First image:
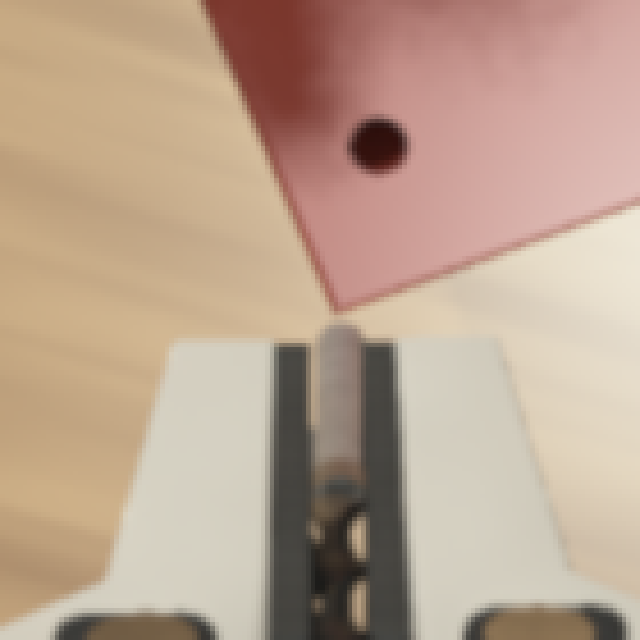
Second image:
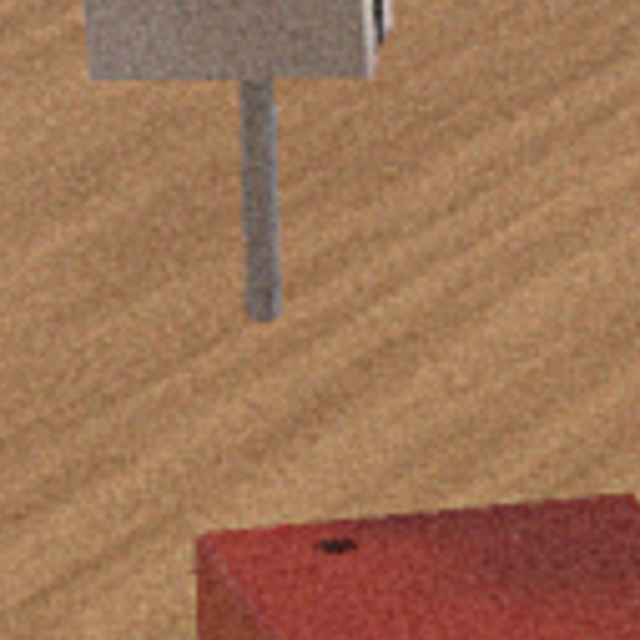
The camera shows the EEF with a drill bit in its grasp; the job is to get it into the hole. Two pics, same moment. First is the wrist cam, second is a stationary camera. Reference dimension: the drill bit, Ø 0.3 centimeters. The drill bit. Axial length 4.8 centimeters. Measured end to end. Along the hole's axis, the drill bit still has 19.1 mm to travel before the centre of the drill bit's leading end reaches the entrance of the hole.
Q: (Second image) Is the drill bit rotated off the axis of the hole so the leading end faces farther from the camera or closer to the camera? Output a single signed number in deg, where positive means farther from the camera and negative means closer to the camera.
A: -1
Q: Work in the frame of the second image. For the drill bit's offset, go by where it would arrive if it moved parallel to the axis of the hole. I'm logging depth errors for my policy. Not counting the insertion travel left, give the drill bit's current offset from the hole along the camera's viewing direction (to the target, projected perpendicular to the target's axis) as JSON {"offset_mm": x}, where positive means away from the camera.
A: {"offset_mm": 3.5}
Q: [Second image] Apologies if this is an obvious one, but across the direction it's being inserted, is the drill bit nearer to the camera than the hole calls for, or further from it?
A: further
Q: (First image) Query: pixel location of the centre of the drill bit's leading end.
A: (341, 342)
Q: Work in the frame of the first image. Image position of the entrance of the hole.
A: (378, 146)
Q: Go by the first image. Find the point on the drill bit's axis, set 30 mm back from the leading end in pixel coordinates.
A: (340, 576)
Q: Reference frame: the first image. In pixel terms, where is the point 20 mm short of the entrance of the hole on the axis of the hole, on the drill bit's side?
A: (385, 259)
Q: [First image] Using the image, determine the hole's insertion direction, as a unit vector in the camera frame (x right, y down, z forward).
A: [-0.01, -0.44, 0.90]
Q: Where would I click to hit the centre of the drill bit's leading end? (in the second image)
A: (264, 317)
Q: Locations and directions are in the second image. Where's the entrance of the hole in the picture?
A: (335, 545)
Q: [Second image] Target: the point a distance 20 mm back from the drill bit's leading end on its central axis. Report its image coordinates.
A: (256, 83)
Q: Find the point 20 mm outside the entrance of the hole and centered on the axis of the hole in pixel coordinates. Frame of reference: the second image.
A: (329, 317)
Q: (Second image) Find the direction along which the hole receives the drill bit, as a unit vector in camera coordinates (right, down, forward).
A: [-0.03, 0.92, 0.39]
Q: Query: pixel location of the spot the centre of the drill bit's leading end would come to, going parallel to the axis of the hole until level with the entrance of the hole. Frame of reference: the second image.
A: (271, 534)
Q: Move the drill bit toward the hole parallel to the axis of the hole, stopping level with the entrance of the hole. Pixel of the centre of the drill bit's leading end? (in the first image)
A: (338, 228)
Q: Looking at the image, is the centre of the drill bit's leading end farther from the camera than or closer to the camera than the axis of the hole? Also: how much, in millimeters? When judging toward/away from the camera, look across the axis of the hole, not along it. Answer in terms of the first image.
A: farther, 5.7 mm
